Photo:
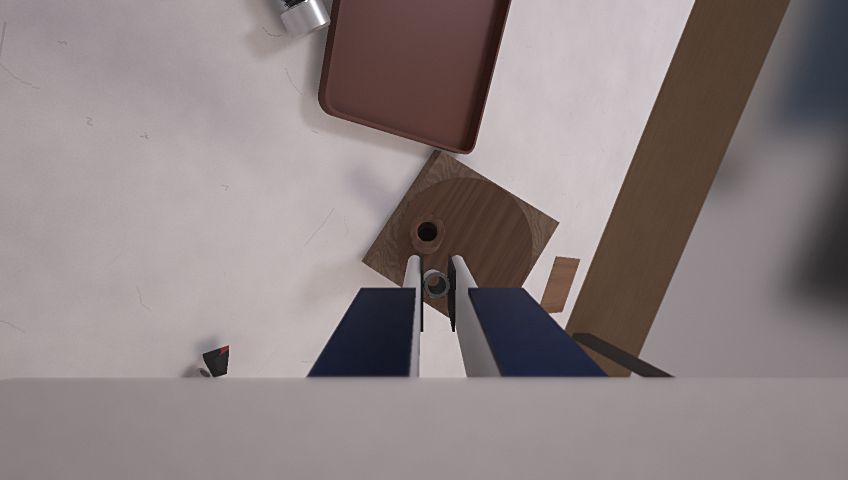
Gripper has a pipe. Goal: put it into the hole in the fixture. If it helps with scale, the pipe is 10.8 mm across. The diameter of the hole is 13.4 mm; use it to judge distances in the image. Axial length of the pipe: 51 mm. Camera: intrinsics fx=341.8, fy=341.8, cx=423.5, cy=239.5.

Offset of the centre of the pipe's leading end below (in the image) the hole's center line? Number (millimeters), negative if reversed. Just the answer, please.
31.7
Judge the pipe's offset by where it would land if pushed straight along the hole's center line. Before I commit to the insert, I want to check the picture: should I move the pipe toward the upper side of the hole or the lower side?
Move it toward the upper side in the picture.
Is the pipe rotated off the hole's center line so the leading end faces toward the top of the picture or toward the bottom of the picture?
Up
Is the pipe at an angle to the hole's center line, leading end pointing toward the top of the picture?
Yes
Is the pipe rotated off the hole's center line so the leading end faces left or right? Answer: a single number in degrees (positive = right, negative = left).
0
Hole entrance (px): [427, 231]
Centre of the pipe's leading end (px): [432, 279]
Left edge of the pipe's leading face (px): [422, 279]
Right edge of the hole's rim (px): [437, 231]
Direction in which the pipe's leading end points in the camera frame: [-0.01, 0.07, 1.00]
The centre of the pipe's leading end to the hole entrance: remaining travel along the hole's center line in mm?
Unclear from nearly end-on: roughly 15 to 39 mm. A side view would help.
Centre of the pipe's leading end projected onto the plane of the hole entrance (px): [431, 279]
